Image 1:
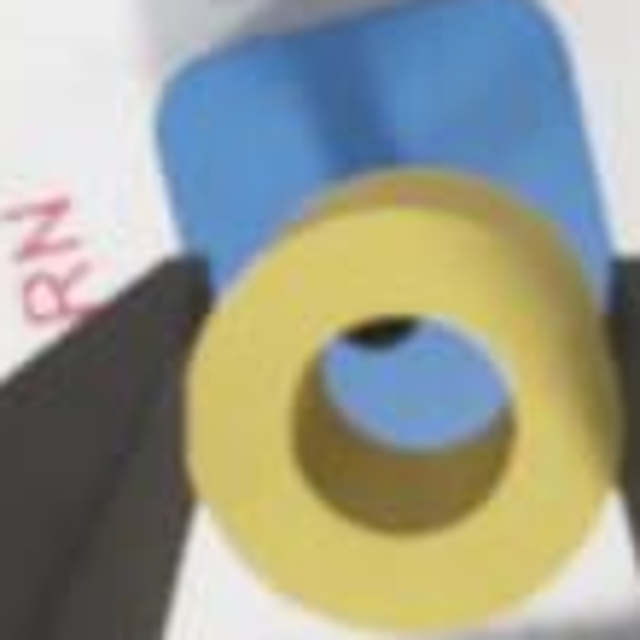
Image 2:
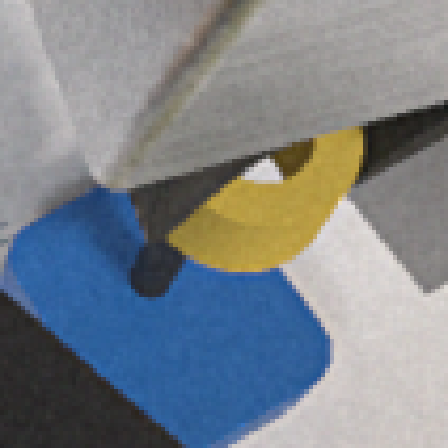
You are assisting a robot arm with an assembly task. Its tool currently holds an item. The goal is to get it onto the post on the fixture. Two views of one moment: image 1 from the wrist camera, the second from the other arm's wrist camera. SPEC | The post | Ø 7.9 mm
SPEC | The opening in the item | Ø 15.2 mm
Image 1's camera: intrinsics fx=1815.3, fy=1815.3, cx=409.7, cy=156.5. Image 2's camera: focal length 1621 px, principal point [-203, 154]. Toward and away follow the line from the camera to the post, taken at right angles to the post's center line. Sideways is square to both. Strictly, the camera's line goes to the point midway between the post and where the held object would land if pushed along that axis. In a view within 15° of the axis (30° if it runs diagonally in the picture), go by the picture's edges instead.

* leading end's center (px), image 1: [419, 352]
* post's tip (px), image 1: [375, 302]
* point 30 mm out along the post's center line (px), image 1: [365, 394]
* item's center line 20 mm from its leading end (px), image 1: [402, 422]
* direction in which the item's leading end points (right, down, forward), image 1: [0.06, -0.12, 0.99]
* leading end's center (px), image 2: [235, 187]
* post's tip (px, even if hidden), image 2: [203, 182]
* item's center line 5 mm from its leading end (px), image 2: [241, 176]
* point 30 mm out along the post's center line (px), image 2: [248, 100]
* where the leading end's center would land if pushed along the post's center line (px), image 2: [231, 194]
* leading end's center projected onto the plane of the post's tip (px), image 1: [418, 344]

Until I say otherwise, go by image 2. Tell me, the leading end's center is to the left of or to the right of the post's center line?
right

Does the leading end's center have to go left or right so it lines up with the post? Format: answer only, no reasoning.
left

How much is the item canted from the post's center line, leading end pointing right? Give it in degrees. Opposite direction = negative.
+2
